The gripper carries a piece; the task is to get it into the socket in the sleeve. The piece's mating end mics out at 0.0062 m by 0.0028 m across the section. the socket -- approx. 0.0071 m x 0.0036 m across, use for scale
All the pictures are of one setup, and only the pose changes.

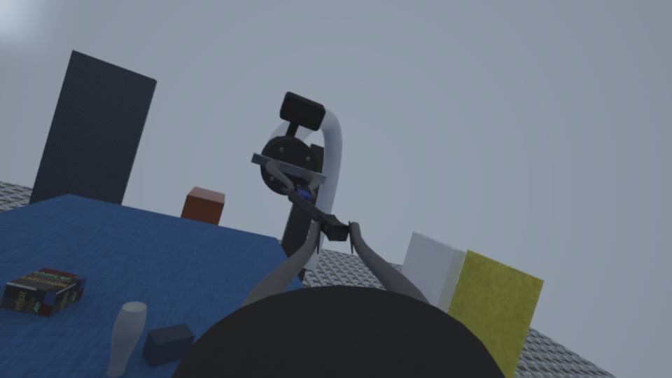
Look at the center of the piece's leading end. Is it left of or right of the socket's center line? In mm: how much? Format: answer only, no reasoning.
left, 11.5 mm
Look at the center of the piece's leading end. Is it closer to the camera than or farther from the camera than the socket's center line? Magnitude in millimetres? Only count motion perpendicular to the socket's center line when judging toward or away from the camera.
closer, 23.1 mm
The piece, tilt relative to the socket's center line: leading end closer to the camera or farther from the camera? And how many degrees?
closer, 9.5 degrees

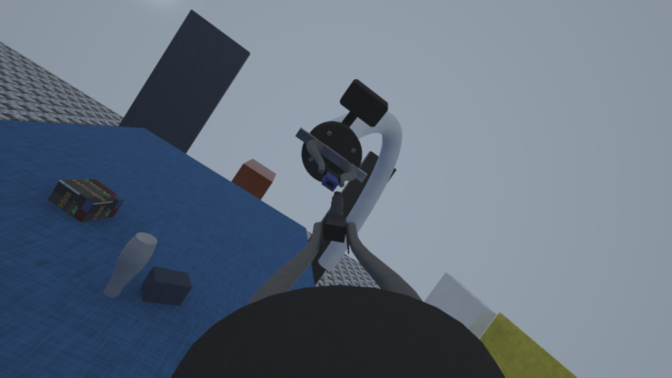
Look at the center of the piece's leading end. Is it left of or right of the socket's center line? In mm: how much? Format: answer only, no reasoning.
right, 6.3 mm
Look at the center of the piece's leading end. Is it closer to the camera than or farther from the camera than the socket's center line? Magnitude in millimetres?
farther, 6.9 mm
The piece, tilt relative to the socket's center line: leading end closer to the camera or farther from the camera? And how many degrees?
farther, 1.6 degrees

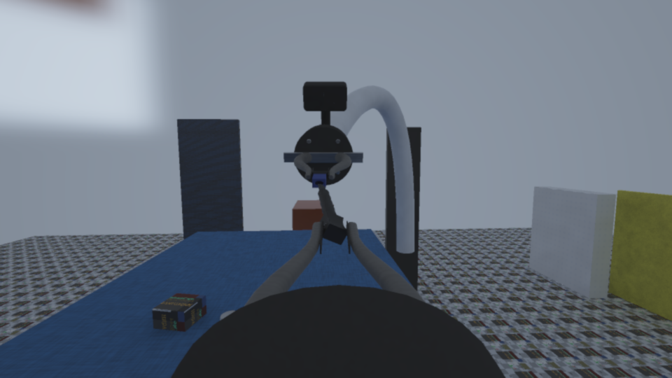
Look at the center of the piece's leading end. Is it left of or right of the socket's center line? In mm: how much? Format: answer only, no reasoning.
right, 2.2 mm
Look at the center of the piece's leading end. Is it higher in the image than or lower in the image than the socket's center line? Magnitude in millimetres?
0.0 mm
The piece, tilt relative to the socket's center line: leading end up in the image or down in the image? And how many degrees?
up, 4.7 degrees

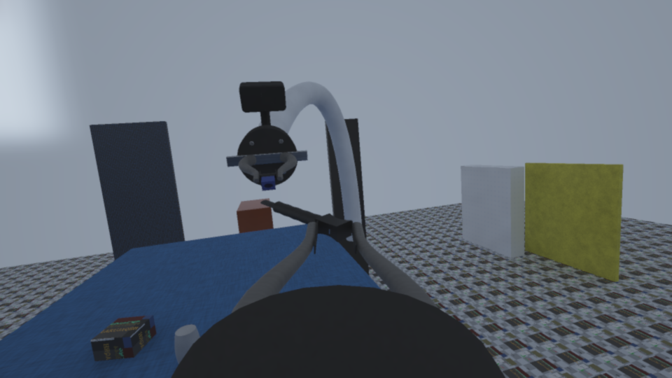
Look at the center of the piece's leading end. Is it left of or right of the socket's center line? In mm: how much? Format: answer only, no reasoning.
left, 3.1 mm
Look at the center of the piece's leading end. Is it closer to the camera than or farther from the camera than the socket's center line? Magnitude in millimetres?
farther, 2.6 mm
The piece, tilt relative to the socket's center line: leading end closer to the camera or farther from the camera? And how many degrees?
farther, 4.7 degrees

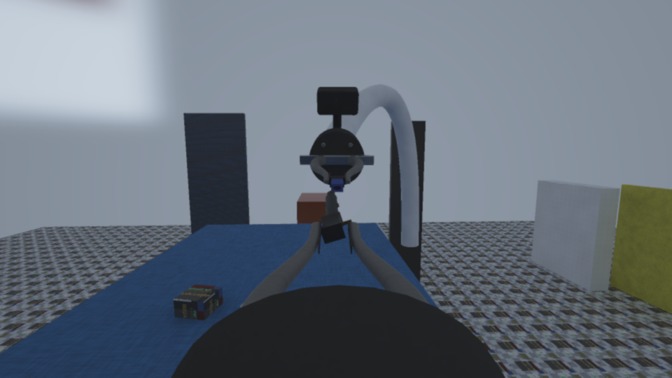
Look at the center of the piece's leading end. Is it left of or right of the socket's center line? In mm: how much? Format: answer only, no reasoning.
left, 5.2 mm
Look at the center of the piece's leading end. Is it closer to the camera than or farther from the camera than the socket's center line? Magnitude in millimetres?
closer, 6.0 mm
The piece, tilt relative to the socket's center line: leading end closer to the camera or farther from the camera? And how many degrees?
farther, 1.2 degrees

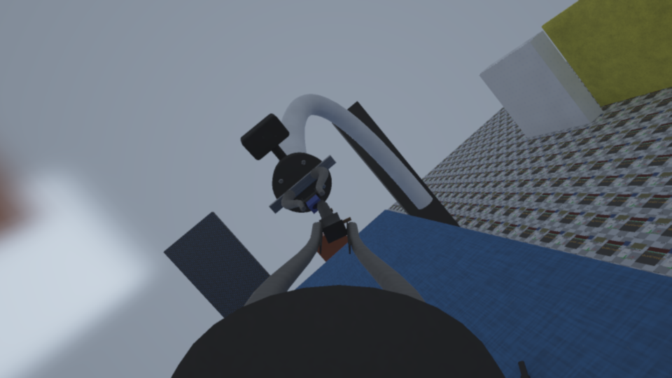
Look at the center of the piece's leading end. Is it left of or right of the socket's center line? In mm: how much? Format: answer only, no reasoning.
right, 2.9 mm
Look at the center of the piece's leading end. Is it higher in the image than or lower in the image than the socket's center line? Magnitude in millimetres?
higher, 3.7 mm
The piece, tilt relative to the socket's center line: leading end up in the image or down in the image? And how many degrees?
up, 0.1 degrees

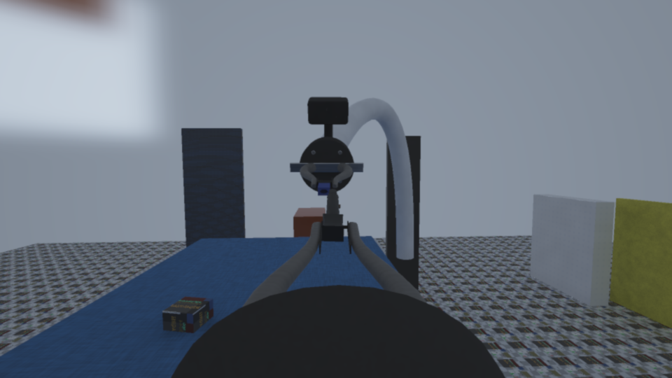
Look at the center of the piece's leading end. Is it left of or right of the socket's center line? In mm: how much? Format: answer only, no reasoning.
right, 8.2 mm
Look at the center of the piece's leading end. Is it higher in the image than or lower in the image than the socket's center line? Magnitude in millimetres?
higher, 9.3 mm
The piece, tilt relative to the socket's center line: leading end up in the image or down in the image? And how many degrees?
up, 2.9 degrees

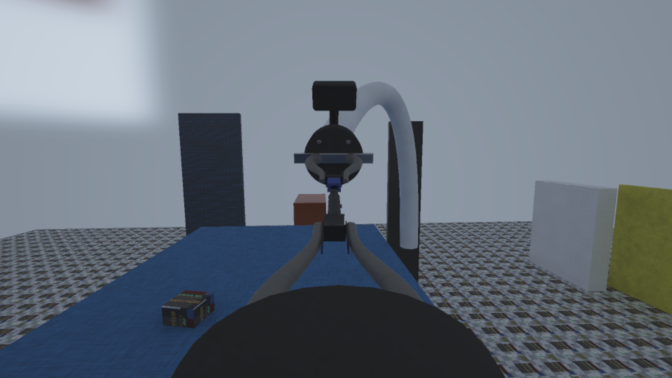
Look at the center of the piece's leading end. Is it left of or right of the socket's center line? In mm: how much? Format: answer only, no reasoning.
0.0 mm
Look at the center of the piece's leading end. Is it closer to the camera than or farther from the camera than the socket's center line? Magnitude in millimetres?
0.0 mm
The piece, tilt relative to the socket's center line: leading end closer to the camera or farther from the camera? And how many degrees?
0.0 degrees
